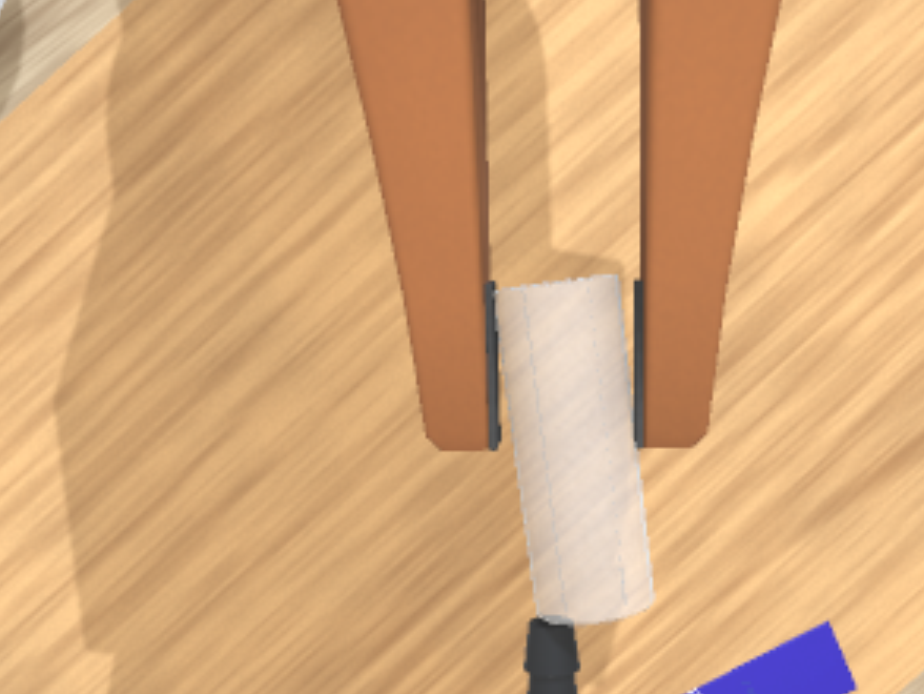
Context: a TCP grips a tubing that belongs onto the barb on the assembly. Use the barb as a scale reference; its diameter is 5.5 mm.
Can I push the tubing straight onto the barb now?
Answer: Not yet. Tilt the tubing's back end 6.4° right, pivoting on its leading end. Move the tubing 4.2 mm left. Then slide it straight on.
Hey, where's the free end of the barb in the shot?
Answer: [551, 621]
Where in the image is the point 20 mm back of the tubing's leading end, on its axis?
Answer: [569, 397]
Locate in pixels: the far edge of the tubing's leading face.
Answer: [594, 591]
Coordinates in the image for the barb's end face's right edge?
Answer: [573, 621]
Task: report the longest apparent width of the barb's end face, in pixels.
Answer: 45 px
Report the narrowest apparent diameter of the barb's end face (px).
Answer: 13 px
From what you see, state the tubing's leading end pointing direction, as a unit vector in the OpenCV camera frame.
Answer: [0.13, 0.96, 0.26]
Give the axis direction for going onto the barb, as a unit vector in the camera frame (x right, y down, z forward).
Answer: [0.02, 0.96, 0.27]
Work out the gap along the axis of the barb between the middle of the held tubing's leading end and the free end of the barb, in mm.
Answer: 1.3 mm
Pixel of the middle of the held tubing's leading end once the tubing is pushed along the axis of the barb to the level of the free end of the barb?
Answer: [595, 620]
